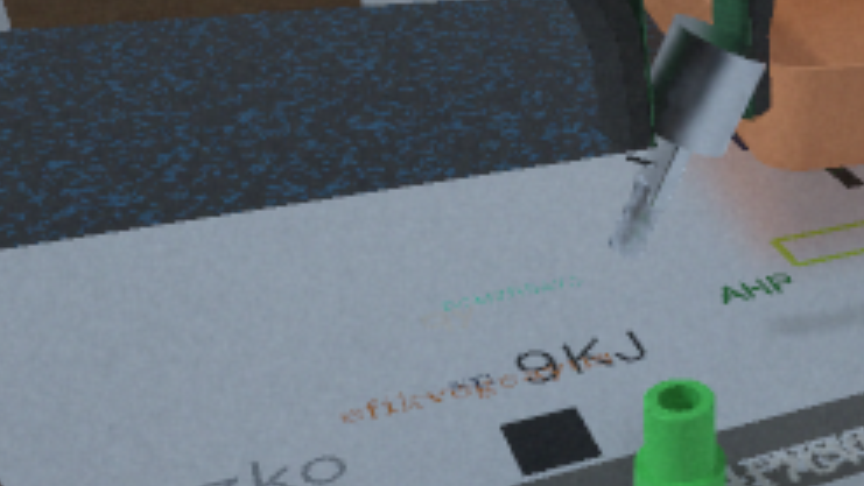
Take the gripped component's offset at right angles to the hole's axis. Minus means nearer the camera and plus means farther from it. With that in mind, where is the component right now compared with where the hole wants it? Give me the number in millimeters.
+54 mm
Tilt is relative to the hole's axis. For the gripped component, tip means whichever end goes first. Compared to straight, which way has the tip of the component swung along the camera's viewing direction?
Toward the camera
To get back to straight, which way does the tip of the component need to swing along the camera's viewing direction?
Away from the camera
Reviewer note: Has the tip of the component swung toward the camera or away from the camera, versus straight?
The tip has swung 6.2° toward the camera.
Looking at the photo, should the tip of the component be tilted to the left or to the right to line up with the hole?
To the right.
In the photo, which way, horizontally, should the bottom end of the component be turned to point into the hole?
Right
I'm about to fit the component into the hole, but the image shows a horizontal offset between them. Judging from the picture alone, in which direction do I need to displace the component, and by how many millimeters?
Right, 10 mm.
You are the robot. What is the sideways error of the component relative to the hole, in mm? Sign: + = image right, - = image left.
-10 mm
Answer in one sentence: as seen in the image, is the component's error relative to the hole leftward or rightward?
Its error is leftward.
